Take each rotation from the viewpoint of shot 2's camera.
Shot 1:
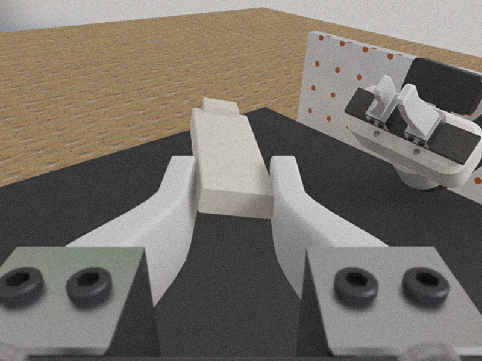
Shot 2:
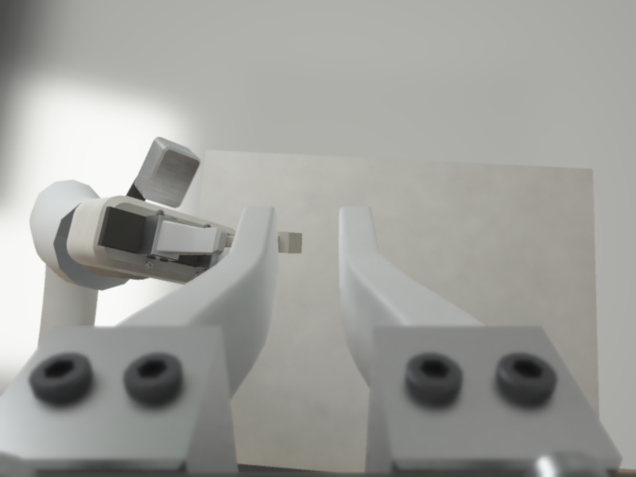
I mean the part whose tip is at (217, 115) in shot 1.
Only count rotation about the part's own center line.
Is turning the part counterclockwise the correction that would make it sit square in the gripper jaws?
no
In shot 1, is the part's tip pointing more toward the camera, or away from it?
away
